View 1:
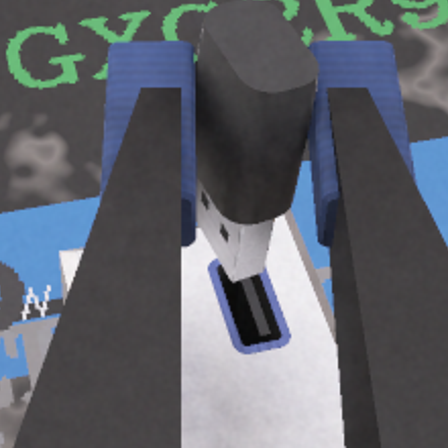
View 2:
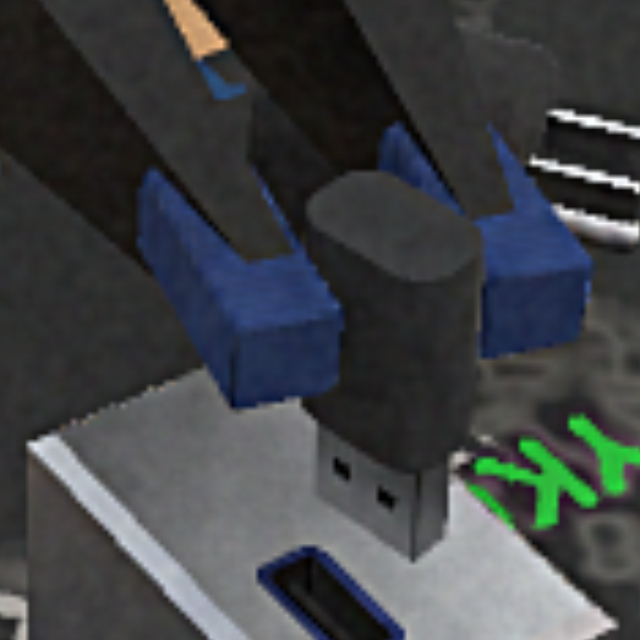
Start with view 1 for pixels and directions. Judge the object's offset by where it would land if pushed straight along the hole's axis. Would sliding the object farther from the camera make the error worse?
Yes
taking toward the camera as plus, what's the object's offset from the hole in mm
-0.7 mm
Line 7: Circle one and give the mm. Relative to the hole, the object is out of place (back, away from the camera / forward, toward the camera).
Back, away from the camera, 0.7 mm
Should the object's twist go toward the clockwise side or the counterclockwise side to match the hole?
clockwise
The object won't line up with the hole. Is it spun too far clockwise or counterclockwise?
It's spun 10° too far counterclockwise.
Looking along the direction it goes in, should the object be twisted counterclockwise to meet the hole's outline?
No.
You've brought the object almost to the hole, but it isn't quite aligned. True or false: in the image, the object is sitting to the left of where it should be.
True
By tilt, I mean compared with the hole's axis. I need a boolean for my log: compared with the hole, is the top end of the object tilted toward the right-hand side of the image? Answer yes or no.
yes
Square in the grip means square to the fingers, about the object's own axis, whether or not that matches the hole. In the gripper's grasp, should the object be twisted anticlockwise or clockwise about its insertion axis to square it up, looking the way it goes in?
Clockwise
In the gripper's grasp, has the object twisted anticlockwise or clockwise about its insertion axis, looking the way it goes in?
Anticlockwise
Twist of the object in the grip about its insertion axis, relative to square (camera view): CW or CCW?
CCW
